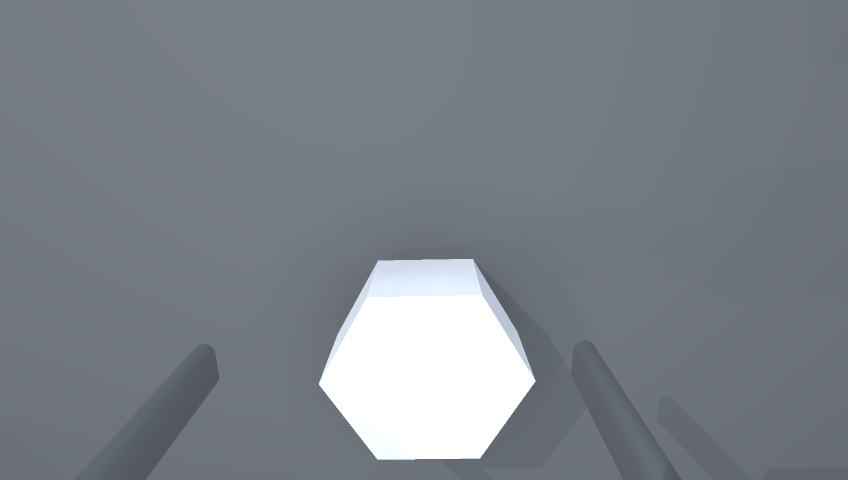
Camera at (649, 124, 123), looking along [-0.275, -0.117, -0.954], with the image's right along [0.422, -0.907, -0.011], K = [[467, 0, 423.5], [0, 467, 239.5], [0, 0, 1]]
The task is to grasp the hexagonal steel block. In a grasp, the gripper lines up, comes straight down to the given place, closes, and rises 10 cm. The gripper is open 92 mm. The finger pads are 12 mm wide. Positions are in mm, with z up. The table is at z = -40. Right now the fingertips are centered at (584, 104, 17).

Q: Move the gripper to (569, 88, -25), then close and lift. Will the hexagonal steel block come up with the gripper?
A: Yes.
